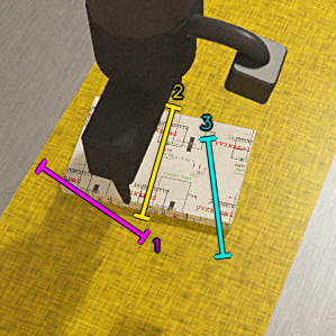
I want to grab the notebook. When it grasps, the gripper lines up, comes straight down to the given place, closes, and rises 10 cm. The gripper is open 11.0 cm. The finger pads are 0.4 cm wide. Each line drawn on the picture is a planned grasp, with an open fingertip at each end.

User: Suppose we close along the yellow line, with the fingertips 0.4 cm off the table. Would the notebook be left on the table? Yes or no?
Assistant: No
